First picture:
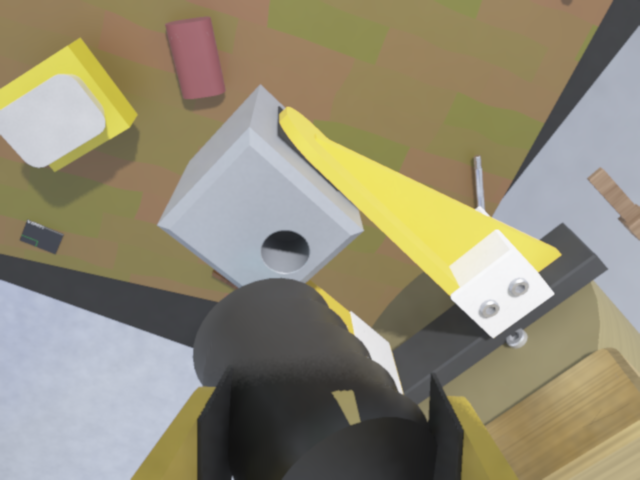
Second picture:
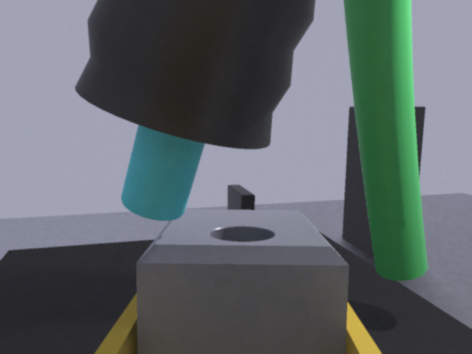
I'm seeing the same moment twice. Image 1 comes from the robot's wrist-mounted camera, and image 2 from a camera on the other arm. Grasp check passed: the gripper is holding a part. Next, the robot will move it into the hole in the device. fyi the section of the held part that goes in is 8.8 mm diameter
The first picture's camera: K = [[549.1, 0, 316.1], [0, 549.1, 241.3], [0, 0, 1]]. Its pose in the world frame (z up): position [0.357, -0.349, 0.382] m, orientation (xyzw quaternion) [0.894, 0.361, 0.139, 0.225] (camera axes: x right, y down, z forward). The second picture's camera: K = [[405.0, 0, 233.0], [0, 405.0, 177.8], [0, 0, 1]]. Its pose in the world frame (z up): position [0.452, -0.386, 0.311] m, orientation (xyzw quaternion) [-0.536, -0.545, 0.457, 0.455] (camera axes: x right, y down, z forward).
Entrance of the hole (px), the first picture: (285, 252)
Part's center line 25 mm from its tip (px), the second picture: (202, 19)
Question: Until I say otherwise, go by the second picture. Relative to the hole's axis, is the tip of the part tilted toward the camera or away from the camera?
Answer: Away
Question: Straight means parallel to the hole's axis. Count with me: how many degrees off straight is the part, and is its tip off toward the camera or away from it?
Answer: 14 degrees, away from the camera.
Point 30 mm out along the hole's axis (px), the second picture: (244, 12)
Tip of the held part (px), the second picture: (152, 205)
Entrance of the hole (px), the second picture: (241, 233)
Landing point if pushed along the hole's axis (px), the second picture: (153, 234)
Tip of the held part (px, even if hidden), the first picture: (244, 307)
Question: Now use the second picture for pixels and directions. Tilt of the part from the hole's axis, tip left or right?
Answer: Left
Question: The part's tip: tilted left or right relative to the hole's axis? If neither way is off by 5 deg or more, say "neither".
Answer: Left
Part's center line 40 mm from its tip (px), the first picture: (331, 453)
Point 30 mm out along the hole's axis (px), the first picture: (282, 354)
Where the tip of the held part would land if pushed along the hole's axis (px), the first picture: (246, 295)
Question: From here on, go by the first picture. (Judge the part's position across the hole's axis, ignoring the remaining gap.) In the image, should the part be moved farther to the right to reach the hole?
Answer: Yes
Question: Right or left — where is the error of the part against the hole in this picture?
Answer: Left
